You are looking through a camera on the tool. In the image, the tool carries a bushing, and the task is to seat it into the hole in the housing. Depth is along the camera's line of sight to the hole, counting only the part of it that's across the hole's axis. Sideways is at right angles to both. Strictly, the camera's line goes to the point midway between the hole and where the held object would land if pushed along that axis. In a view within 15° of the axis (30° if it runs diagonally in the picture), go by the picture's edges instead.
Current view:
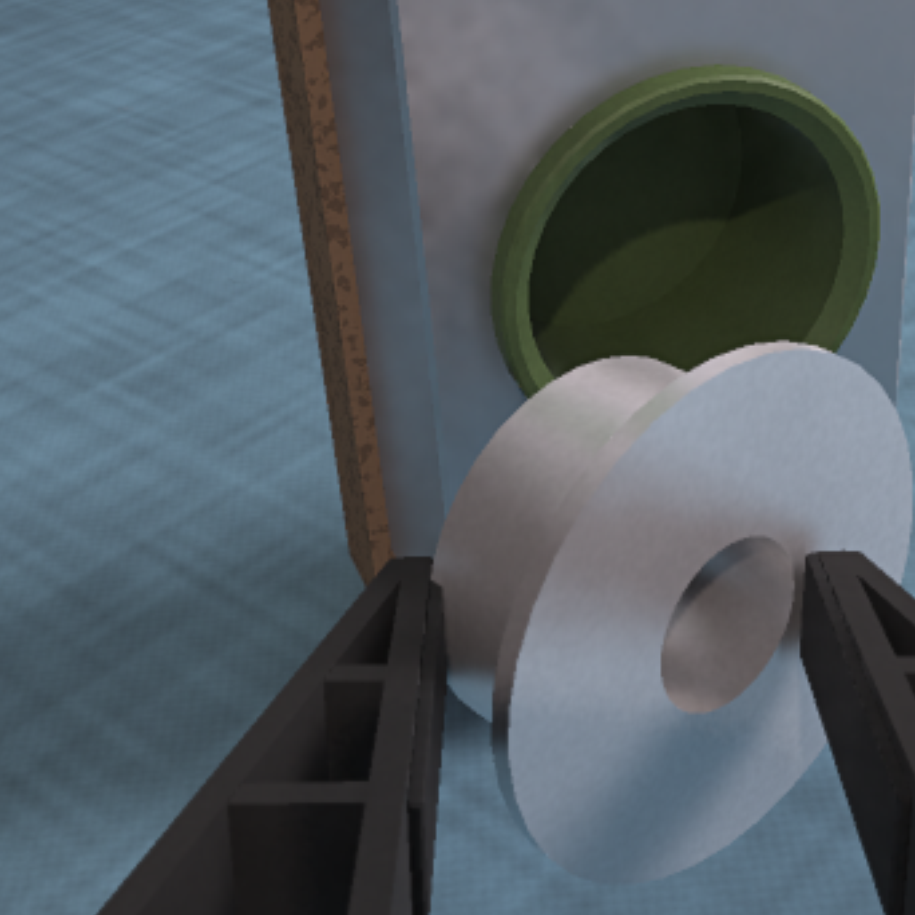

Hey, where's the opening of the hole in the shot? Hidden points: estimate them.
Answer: (698, 278)

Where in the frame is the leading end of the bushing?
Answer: (584, 544)

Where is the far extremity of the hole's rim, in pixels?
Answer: (778, 383)

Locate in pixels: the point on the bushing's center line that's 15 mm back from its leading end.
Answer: (706, 613)

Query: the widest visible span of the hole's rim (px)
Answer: 353 px

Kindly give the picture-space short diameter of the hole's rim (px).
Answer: 279 px

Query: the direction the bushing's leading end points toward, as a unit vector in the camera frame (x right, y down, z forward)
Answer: [-0.65, -0.34, 0.68]

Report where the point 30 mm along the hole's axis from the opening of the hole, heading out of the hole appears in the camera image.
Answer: (842, 418)

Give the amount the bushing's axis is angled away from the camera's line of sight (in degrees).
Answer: 51 deg

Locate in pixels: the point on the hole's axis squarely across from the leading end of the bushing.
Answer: (832, 408)

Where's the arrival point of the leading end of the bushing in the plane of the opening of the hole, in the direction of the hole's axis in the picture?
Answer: (480, 394)

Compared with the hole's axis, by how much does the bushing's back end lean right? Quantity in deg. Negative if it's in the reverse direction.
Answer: +19

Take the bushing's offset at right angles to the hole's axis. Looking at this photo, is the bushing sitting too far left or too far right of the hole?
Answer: It's sitting too far left.
